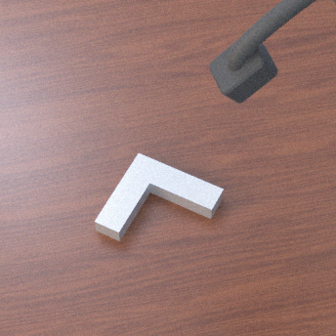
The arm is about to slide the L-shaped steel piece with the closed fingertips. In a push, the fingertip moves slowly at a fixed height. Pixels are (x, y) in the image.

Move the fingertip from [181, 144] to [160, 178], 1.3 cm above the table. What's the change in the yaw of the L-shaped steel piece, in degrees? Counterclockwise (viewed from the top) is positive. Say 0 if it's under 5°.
0
